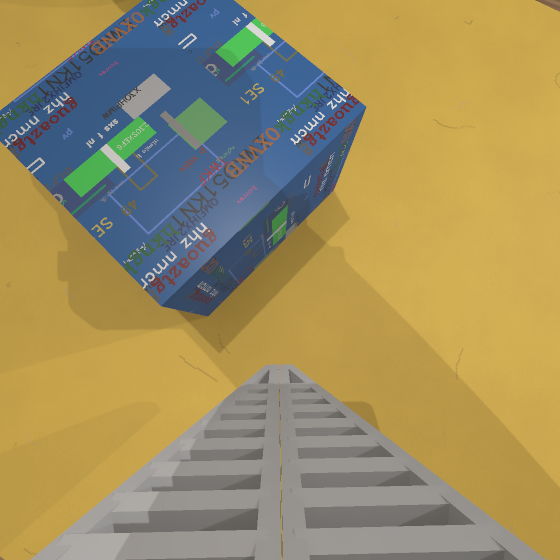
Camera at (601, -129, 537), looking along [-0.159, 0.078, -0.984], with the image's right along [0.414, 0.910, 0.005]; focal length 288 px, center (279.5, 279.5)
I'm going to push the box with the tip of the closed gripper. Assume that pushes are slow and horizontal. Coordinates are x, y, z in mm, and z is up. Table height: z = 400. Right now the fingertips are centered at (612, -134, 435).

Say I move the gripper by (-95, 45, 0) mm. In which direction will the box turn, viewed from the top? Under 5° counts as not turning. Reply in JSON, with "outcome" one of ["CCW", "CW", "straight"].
{"outcome": "CCW"}
